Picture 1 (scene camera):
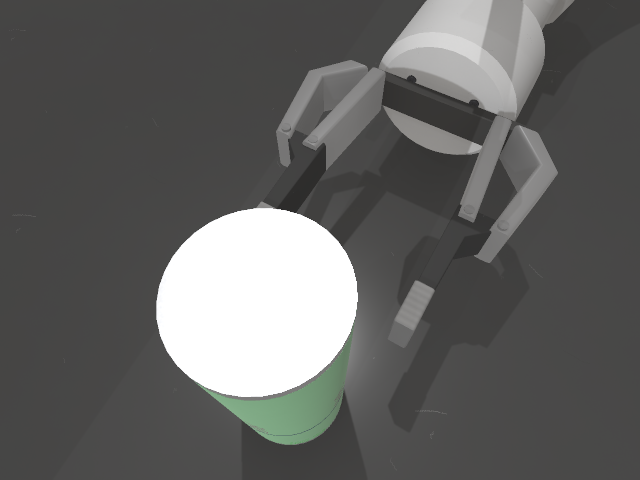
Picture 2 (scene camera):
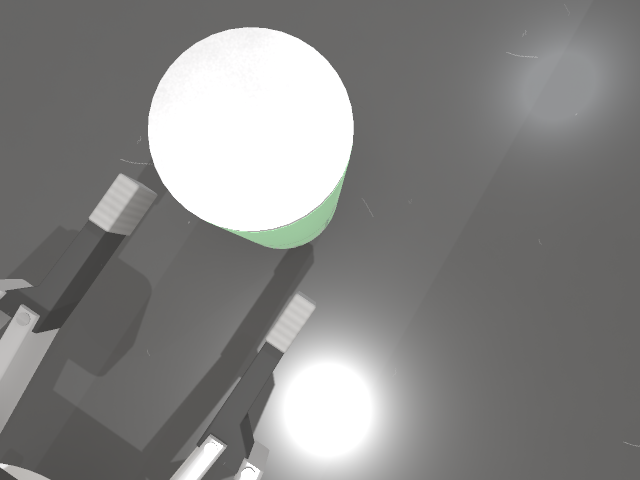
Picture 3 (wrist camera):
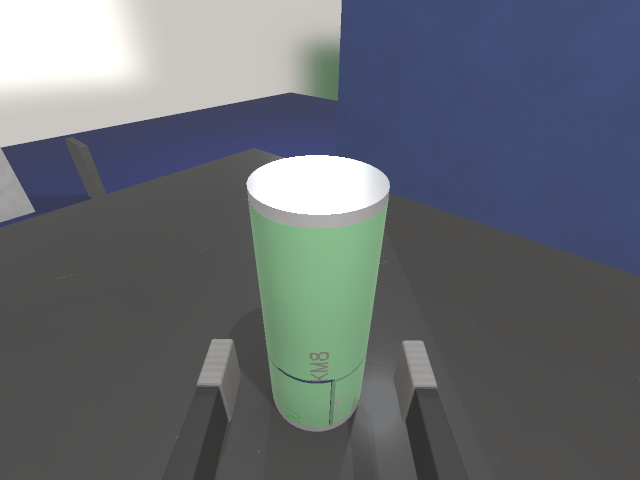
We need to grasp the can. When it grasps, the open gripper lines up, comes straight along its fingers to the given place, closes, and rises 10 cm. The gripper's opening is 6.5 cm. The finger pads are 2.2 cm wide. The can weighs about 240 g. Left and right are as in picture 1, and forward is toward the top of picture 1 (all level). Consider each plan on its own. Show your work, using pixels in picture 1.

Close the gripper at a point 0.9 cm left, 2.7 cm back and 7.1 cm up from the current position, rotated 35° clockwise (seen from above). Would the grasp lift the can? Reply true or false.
Open fingertips: [237, 186] and [336, 405]
Their height above the table: 14.0 cm
Way in: clear.
The fingers overlap it by 2.0 cm from their tips.
Width at the pads: 5.0 cm
Once gripped, the pads press on it about 15° from head-on.
Weight: about 240 g
Center of mass: [280, 357]
The pads can hold that.
Answer: true

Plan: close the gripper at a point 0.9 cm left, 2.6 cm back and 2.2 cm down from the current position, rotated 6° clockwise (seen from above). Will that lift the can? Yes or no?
Open fingertips: [244, 322] and [362, 413]
Their height above the table: 4.7 cm
Way in: clear.
The fingers overlap it by 2.1 cm from their tips.
Width at the pads: 5.1 cm
Once gripped, the pads press on it about 15° from head-on.
Weight: about 240 g
Center of mass: [280, 357]
The pads can hold that.
Answer: Yes

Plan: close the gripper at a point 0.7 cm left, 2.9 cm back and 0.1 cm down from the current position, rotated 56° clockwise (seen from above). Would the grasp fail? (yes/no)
Open fingertips: [299, 285] and [304, 454]
Their height above the table: 6.8 cm
Way in: clear.
The fingers overlap it by 1.8 cm from their tips.
Width at the pads: 4.8 cm
Once gripped, the pads press on it about 20° from head-on.
Weight: about 240 g
Center of mass: [280, 357]
The pads can hold that.
Answer: no

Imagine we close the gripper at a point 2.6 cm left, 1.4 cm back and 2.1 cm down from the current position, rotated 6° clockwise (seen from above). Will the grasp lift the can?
Open fingertips: [209, 298] and [321, 385]
Their height above the table: 4.8 cm
Way in: a finger hits the can at [344, 350].
Answer: No.

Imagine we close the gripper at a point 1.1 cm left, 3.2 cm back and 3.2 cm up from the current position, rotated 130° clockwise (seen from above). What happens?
Open fingertips: [183, 380] and [376, 315]
Their height above the table: 10.1 cm
Way in: clear.
The fingers overlap it by 2.0 cm from their tips.
Width at the pads: 5.0 cm
Once gripped, the pads press on it about 15° from head-on.
Weight: about 240 g
Center of mass: [280, 357]
The pads can hold that.
Answer: It's held firmly, and lifts cleanly.

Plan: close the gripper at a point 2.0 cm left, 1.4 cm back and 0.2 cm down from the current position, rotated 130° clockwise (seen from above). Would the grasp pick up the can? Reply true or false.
Open fingertips: [192, 350] and [346, 300]
Their height above the table: 6.7 cm
Way in: clear.
The fingers overlap it by 4.0 cm from their tips.
Width at the pads: 5.2 cm
Once gripped, the pads press on it head-on.
Weight: about 240 g
Center of mass: [280, 357]
The pads can hold that.
Answer: true
